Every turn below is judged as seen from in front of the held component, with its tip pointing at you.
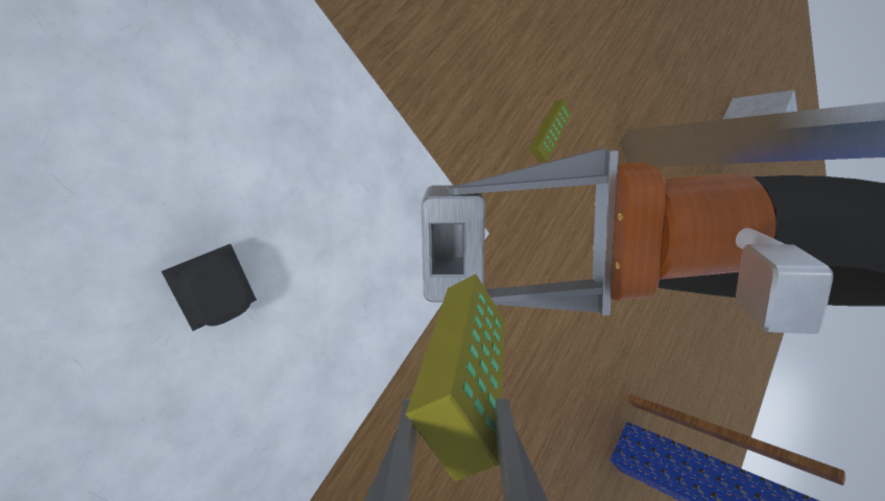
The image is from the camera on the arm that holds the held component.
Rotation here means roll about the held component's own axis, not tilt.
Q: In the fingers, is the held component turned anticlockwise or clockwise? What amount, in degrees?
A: clockwise, 31 degrees

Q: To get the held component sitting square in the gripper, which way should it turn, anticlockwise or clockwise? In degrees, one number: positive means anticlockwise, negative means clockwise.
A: 31
